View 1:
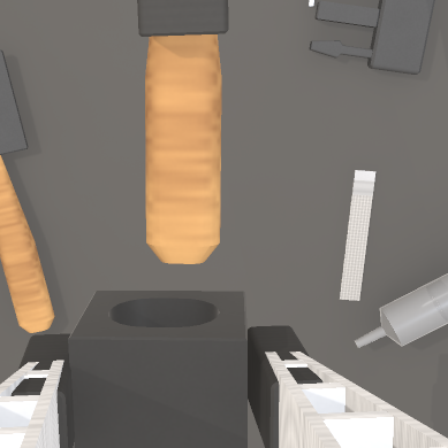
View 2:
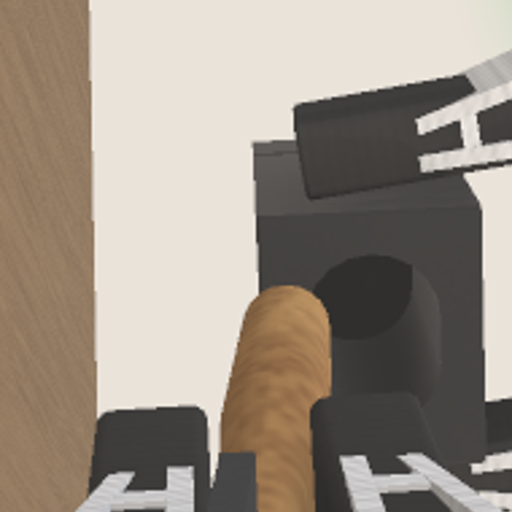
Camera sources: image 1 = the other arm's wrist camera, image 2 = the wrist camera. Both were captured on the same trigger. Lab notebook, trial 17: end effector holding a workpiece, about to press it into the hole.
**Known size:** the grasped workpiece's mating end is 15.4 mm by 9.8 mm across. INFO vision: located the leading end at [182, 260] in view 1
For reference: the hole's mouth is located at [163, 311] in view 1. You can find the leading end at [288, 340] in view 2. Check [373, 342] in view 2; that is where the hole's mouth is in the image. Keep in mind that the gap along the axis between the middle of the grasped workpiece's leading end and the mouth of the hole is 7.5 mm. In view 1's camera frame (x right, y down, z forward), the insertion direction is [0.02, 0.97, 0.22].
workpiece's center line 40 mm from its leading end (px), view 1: [183, 65]
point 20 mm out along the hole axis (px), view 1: [161, 213]
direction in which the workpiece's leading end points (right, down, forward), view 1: [0.00, 0.99, 0.16]
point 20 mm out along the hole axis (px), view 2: [387, 399]
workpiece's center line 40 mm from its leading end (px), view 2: [271, 468]
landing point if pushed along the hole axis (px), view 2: [286, 321]
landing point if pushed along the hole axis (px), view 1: [183, 295]
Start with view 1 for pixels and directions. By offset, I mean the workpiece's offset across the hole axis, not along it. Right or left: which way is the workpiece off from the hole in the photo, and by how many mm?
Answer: Right, 4.1 mm
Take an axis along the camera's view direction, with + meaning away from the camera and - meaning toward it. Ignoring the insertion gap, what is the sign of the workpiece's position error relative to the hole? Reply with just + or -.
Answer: +
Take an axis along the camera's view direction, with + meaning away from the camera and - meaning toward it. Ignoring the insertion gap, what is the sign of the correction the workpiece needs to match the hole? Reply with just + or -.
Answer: -
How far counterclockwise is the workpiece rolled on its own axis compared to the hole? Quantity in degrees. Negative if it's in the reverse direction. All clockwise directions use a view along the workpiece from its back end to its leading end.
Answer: 0
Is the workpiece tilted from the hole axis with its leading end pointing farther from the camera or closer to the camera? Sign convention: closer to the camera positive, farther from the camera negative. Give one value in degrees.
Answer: +4
